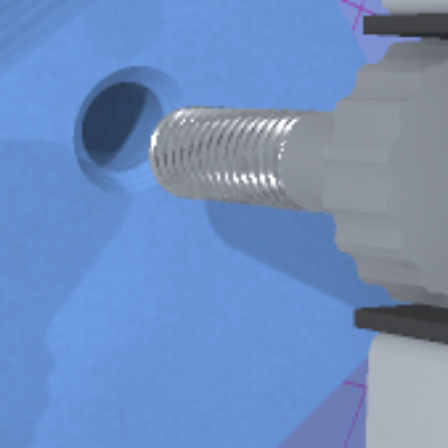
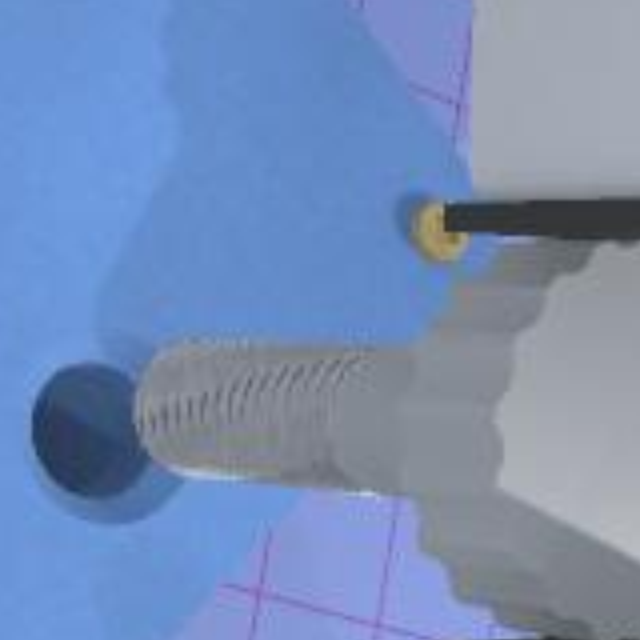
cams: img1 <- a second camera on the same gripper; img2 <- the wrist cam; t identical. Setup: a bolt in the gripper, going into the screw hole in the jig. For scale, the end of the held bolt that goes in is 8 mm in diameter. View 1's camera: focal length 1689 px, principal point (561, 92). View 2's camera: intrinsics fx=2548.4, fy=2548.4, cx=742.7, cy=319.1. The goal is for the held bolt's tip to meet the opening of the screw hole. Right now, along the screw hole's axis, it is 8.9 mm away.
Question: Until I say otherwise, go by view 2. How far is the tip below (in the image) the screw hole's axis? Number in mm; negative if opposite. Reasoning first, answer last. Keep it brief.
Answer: Tip at (191, 406), screw hole at (108, 426)
Gap along the axis ≈ 8.9 mm
Pushed straight in, it lands at (110, 426)
Its miss has a component of 0.3 px toward the bottom of the picture
Scale that way ≈ 16.92 px/mm
Offset = 0.3 / 16.92 = 0.0 mm
So: 0.0
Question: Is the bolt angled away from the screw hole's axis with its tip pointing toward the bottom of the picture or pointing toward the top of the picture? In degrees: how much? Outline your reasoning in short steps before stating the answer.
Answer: Tip at (191, 406)
30 mm back along its center line: (531, 431)
If it were straight, that would be at (524, 325)
The difference has a component of 104.5 px toward the bottom of the picture
At about 20.7 px/mm, that's 104.5 / 20.7 = 5.0 mm
Its tail end leans asin(5.0 / 30) = 10° that way, so its tip points toward the top of the picture
So: 10° up
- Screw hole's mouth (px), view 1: (133, 130)
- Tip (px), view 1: (187, 151)
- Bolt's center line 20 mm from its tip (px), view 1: (329, 162)
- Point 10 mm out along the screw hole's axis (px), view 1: (194, 154)
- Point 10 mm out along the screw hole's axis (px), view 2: (200, 404)
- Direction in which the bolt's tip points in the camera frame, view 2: [-0.70, -0.02, 0.71]
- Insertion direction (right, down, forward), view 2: [-0.69, 0.16, 0.71]
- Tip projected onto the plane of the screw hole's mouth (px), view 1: (132, 130)
